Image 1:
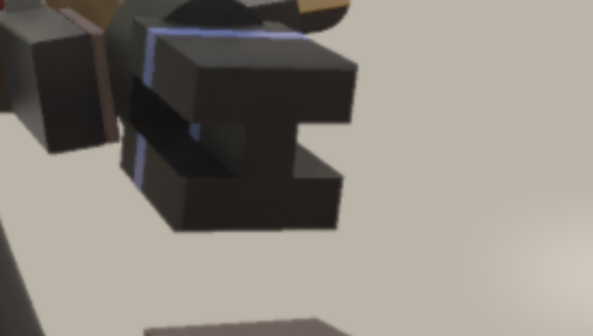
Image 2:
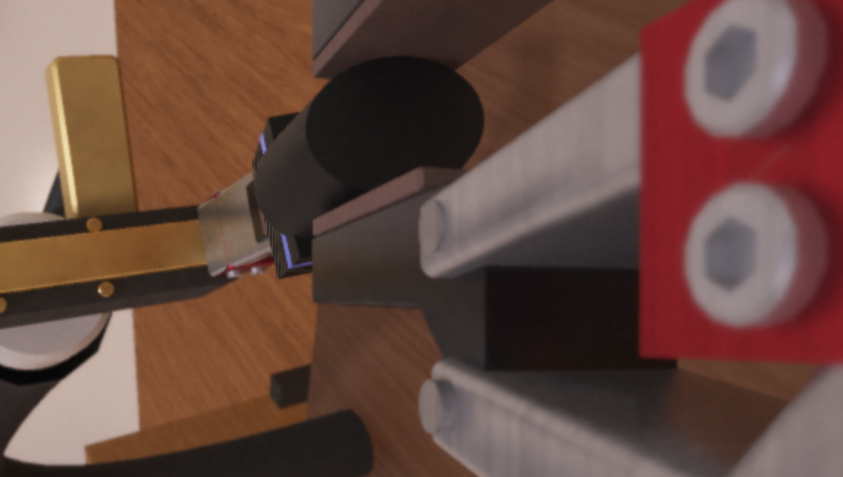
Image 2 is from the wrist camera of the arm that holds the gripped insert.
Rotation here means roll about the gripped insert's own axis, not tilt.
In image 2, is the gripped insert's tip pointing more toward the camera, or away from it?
Away
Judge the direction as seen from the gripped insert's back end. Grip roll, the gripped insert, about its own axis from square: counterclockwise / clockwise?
Counterclockwise
